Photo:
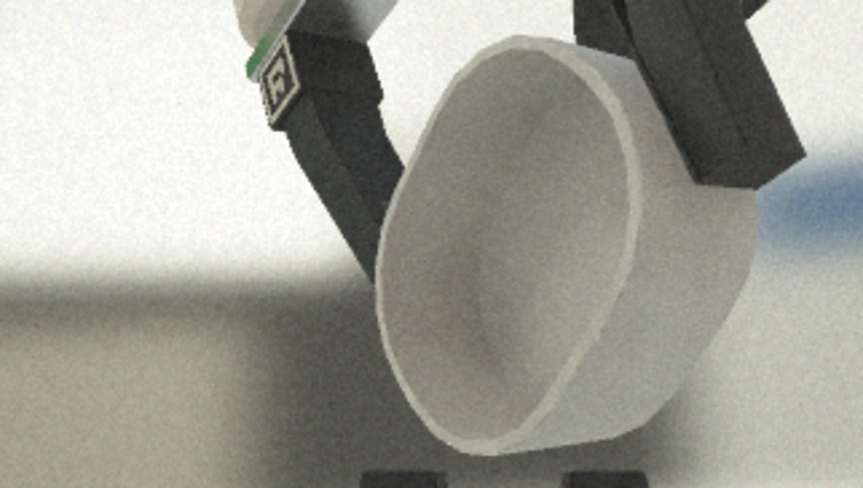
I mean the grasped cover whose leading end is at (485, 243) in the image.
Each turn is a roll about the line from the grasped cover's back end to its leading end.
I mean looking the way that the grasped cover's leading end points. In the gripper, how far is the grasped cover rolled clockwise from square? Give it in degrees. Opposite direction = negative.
22.7

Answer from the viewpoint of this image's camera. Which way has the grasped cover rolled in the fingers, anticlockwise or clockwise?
anticlockwise

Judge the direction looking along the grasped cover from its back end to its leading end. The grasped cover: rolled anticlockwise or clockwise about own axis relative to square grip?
clockwise

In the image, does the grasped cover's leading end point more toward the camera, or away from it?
toward
